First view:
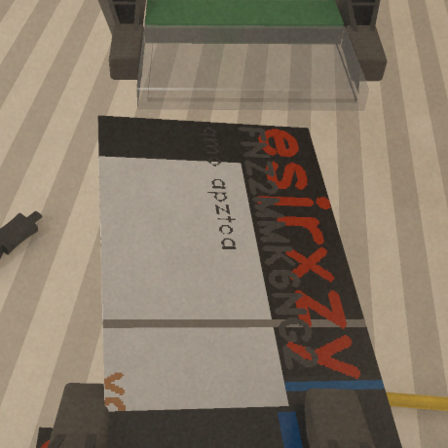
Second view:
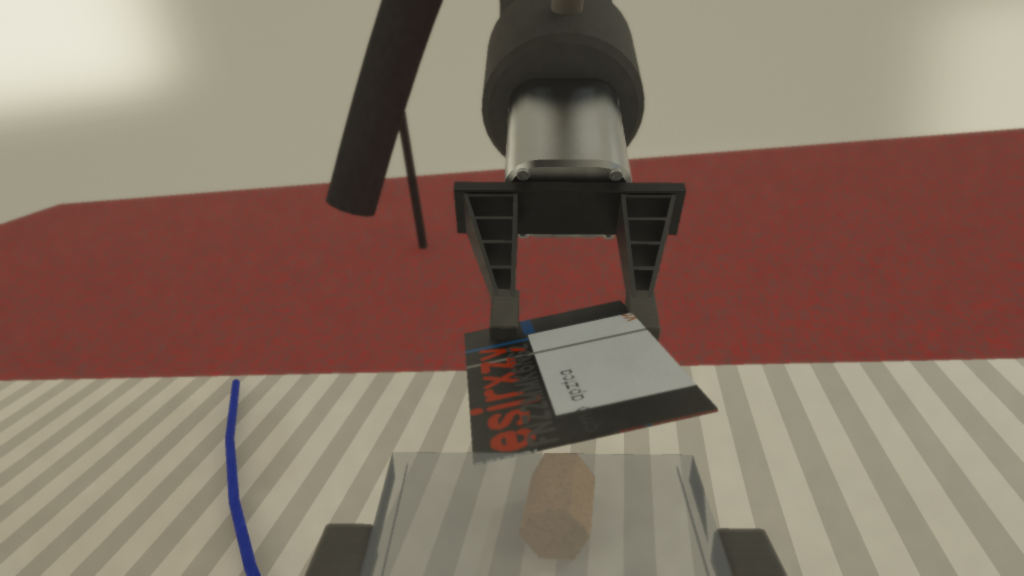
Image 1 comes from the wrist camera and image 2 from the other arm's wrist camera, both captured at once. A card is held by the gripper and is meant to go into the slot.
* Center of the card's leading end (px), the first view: (206, 122)
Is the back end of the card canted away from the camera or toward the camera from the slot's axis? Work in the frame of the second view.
Away
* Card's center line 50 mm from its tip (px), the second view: (559, 355)
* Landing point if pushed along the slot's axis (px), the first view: (205, 101)
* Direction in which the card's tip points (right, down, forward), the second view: [0.09, 0.26, -0.96]
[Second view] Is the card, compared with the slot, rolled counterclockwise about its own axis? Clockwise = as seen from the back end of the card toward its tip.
No
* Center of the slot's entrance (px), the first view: (251, 100)
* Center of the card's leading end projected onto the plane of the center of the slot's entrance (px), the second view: (601, 467)
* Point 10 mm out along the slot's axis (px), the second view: (540, 432)
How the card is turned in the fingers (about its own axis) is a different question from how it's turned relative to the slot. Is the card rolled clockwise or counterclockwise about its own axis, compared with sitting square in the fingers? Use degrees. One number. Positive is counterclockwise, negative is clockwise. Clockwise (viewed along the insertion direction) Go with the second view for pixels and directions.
-11
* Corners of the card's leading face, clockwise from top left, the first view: (103, 114), (303, 127), (301, 129), (103, 117)
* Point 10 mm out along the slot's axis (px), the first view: (254, 122)
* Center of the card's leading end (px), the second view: (596, 437)
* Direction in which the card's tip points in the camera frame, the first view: [-0.09, -0.78, 0.62]
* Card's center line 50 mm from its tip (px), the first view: (235, 303)
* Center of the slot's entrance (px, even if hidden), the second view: (541, 464)
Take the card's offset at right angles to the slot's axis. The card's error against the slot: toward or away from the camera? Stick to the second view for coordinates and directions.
Away
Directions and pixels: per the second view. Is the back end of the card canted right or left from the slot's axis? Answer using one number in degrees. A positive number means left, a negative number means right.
7
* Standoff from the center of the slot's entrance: 9.4 mm
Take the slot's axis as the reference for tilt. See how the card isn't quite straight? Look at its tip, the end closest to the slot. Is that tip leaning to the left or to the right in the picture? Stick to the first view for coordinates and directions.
Left
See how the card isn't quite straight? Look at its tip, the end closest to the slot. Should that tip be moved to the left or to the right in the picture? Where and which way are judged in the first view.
Right
